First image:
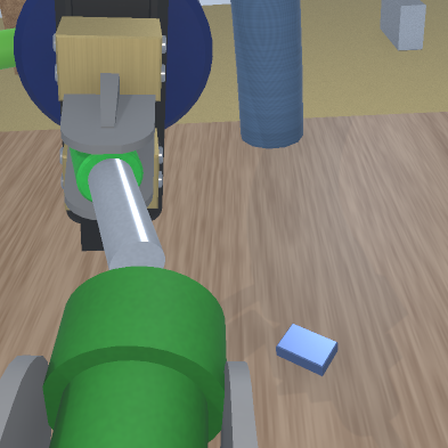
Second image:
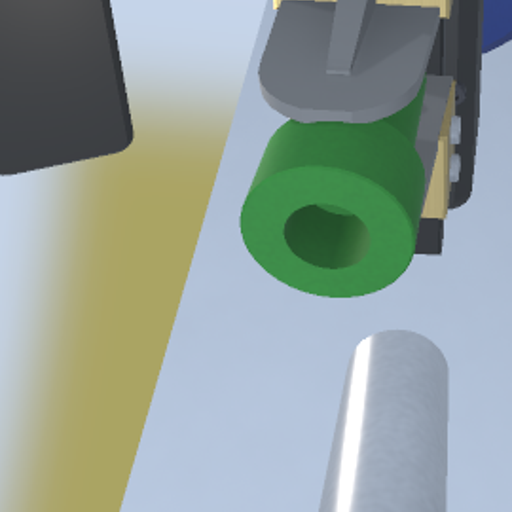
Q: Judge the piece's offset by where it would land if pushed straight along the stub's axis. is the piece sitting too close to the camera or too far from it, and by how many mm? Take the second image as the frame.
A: too close to the camera, 1.7 mm
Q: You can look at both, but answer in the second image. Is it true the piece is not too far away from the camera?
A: Yes
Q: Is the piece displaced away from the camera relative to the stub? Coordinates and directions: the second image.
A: No
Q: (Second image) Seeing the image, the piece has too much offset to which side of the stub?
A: The left
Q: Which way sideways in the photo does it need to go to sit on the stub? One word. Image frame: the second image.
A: right
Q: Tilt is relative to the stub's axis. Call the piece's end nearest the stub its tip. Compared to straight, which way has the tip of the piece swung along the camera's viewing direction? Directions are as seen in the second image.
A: Away from the camera
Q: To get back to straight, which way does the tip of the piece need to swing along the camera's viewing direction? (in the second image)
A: Toward the camera
